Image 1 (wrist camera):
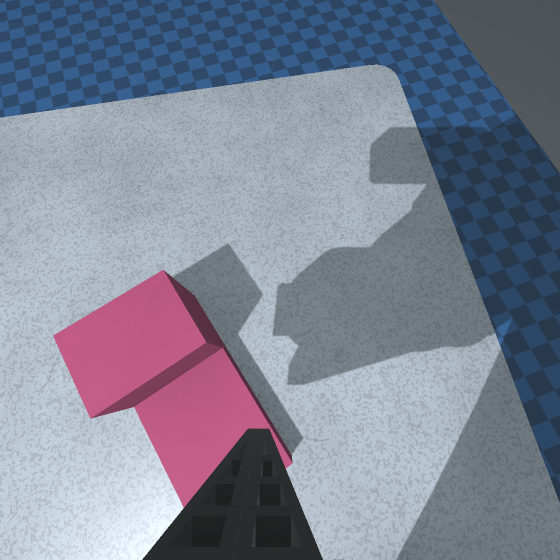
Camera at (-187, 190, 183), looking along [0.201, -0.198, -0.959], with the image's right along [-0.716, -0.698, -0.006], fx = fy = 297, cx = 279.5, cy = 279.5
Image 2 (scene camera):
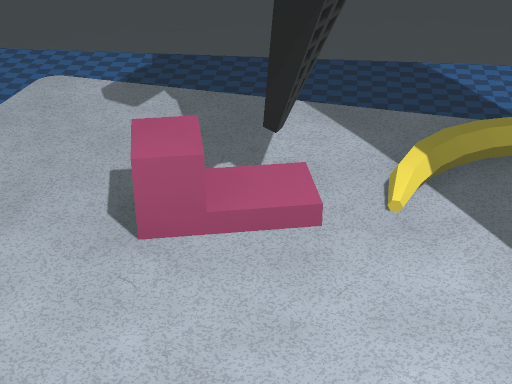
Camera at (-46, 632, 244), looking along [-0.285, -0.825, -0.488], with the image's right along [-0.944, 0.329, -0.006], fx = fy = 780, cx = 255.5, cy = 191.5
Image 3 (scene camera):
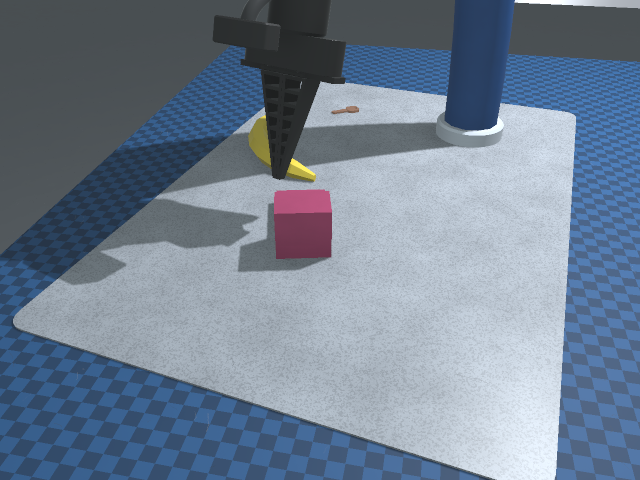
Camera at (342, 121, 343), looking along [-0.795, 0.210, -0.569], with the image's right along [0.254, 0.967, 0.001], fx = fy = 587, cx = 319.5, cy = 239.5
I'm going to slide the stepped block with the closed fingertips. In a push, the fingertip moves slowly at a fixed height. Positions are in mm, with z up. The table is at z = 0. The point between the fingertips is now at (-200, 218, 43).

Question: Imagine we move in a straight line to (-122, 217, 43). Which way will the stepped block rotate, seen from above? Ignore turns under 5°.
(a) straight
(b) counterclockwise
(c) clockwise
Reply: b

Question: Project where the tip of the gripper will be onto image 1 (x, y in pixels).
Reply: (146, 311)
